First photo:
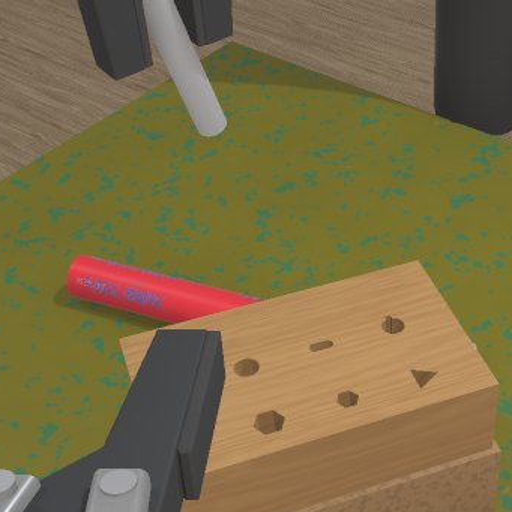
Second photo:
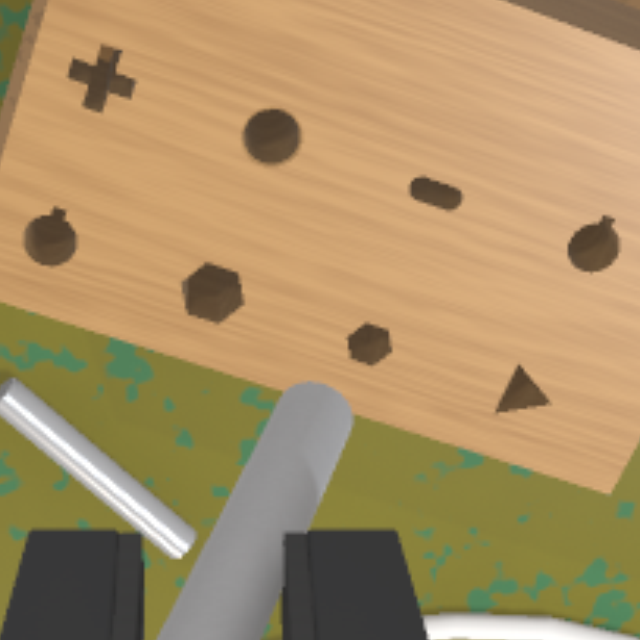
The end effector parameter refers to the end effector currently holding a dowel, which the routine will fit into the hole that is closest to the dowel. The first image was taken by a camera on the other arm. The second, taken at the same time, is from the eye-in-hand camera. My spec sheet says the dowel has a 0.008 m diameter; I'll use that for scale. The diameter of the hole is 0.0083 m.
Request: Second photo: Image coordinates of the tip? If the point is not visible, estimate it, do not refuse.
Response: (315, 414)
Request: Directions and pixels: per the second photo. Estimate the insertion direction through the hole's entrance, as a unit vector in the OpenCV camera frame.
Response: [0.00, -0.54, 0.84]
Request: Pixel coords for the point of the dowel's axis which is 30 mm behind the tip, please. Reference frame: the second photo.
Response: (240, 572)
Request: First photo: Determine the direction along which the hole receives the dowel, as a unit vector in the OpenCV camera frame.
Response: [0.01, 0.70, 0.71]
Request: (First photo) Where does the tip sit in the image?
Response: (212, 126)
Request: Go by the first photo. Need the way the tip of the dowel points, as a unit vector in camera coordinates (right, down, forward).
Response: [0.19, 0.52, 0.83]
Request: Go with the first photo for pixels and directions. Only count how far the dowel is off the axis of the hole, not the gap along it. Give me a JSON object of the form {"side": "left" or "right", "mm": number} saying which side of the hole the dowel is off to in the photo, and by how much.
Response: {"side": "right", "mm": 1.2}
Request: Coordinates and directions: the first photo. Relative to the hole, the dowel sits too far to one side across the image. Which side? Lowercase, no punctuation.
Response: right
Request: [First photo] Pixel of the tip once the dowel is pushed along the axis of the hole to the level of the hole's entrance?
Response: (249, 363)
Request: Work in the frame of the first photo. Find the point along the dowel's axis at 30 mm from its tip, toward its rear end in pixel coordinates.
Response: (171, 37)
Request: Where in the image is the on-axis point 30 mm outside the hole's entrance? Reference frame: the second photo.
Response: (279, 209)
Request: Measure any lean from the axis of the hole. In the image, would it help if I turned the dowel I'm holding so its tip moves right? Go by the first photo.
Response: No
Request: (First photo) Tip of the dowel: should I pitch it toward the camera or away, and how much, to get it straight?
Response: Toward, 9.9°
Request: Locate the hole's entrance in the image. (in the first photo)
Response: (246, 366)
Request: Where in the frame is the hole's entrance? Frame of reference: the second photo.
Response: (271, 137)
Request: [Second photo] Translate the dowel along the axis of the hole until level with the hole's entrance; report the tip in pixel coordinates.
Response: (282, 134)
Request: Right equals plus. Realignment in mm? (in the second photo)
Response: -1.6 mm
